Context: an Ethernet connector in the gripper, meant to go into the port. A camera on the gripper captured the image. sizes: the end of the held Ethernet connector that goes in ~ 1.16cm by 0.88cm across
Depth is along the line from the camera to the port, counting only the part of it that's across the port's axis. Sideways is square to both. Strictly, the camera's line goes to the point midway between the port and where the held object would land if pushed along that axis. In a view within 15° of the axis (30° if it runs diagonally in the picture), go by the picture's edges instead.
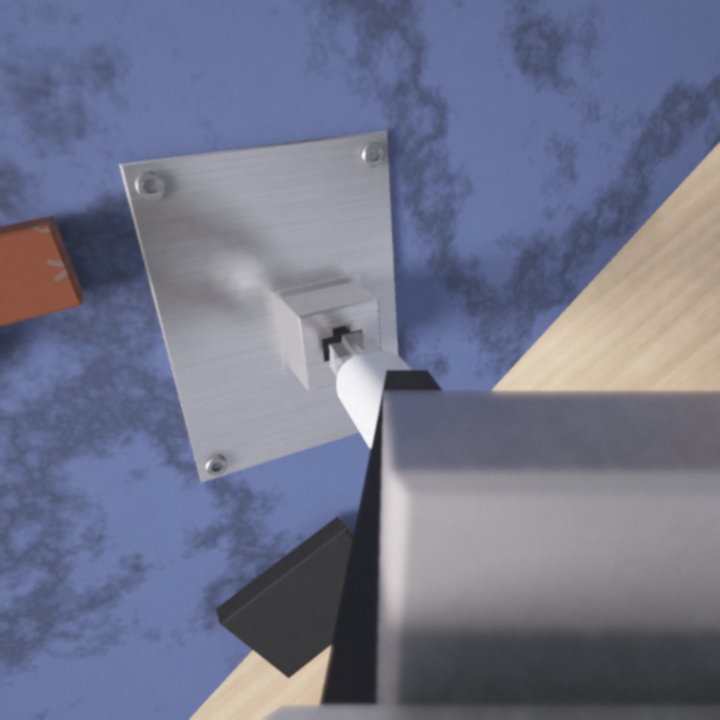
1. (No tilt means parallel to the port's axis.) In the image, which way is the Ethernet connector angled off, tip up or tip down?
Tip up

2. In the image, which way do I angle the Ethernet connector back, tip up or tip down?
Tip down

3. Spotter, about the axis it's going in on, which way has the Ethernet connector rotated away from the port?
Clockwise

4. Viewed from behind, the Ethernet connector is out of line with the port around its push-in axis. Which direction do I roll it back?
Counterclockwise

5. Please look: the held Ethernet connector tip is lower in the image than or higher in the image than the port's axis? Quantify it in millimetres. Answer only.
0.1 mm higher
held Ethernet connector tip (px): (350, 352)
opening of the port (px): (343, 345)
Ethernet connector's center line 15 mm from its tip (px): (370, 378)
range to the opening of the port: 15.4 cm
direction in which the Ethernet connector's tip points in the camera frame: [-0.33, -0.44, 0.84]
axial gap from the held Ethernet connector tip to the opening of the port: 5.1 mm
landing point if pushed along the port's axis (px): (343, 344)
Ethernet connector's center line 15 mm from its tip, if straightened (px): (375, 375)
